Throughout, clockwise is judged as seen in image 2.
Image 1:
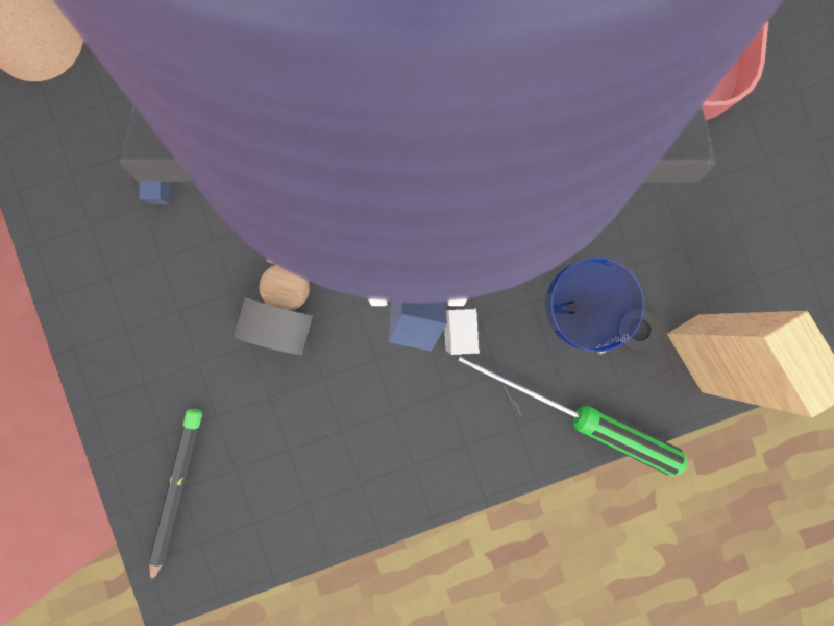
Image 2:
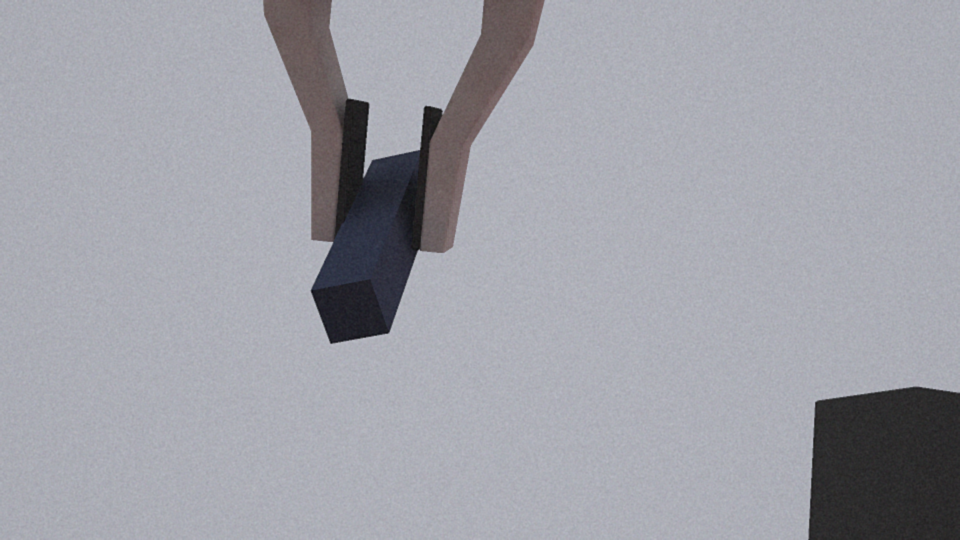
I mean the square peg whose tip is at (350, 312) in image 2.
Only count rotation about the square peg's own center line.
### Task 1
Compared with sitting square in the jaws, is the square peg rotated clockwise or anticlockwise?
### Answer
Anticlockwise

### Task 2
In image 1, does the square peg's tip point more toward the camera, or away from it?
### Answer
Away
